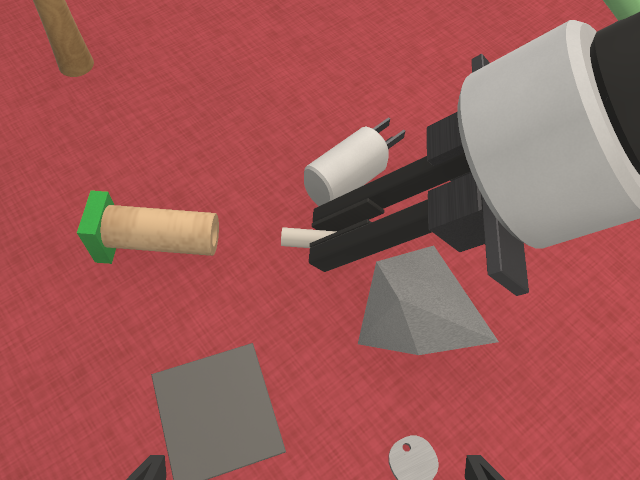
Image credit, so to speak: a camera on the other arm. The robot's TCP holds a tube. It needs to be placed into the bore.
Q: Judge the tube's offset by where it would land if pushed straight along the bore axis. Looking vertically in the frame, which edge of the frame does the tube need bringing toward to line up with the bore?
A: The bottom edge
